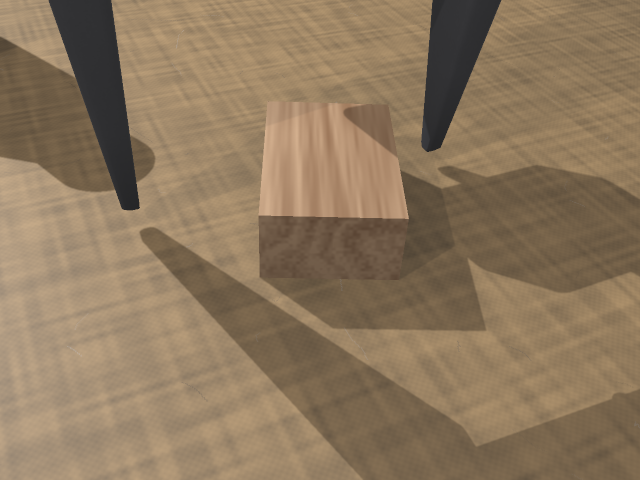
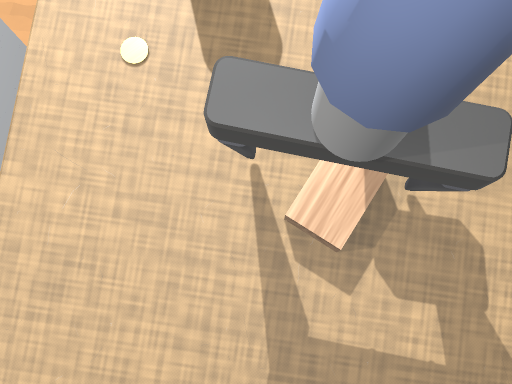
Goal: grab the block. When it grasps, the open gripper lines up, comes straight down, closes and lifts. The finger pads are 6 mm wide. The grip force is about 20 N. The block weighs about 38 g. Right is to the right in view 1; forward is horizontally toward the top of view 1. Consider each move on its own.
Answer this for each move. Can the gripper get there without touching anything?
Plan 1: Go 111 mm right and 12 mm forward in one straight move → No
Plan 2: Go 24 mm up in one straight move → Yes
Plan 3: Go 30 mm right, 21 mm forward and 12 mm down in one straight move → No
